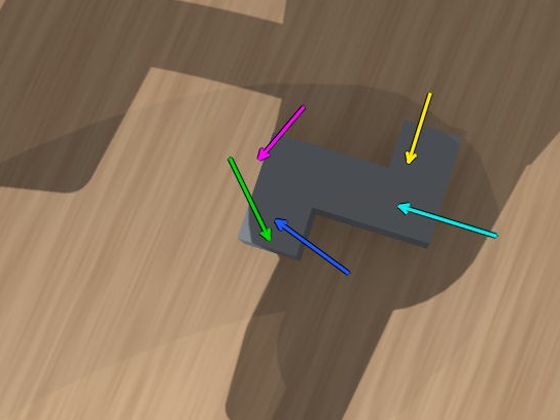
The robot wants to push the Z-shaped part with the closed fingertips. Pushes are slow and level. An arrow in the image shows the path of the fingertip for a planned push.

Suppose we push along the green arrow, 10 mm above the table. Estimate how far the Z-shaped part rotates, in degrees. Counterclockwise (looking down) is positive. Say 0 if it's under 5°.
21
